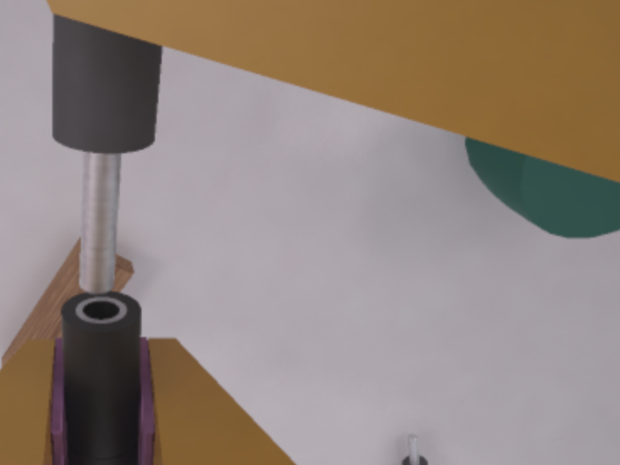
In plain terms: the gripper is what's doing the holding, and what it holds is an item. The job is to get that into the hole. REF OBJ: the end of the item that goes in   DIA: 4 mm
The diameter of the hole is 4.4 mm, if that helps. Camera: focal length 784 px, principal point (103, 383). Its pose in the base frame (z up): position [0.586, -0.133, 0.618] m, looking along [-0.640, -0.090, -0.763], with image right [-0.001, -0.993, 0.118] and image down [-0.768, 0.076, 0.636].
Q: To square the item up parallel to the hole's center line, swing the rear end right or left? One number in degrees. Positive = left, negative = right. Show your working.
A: Tip at (96, 289)
20 mm back along its center line: (104, 116)
If it were straight, that would be at (93, 116)
The difference has a component of 10.7 px right
At about 9.81 px/mm, that's 10.7 / 9.81 = 1.1 mm
Its rear end leans asin(1.1 / 20) = 3° that way, so its tip points left
=> 3

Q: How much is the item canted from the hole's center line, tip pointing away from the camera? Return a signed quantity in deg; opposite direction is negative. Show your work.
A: Tip at (96, 289)
20 mm back along its center line: (104, 116)
If it were straight, that would be at (93, 116)
The difference has a component of 0.5 px away from the camera
At about 3.1 px/mm, that's 0.5 / 3.1 = 0.2 mm
Its rear end leans asin(0.2 / 20) = 1° that way, so its tip points towards the camera
=> -1

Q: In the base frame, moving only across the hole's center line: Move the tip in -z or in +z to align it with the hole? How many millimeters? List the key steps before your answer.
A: Move right ≈ 0.5 mm, along [0.01, -0.99, 0.11]
Move away from the camera ≈ -0.8 mm, along [-0.06, -0.11, -0.99]
z: 0.5 × 0.11 + -0.8 × -0.99 = 0.8 mm
=> 0.8 mm +z

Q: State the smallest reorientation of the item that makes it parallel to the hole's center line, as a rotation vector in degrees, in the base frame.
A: [0, 0, 3]

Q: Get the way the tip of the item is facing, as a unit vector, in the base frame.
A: [-1.00, 0.05, 0.07]

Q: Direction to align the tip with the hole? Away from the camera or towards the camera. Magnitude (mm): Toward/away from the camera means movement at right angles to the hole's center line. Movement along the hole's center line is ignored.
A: 0.8 mm towards

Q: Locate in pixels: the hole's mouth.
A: (101, 310)

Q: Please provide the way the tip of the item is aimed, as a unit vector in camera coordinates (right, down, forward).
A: [-0.05, 0.81, 0.58]

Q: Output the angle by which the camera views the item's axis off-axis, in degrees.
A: 61

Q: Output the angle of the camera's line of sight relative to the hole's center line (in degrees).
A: 59

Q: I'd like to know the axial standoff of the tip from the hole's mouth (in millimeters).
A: 2.4

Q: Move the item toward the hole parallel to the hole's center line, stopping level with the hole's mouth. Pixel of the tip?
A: (96, 306)

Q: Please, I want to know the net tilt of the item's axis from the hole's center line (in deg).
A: 3
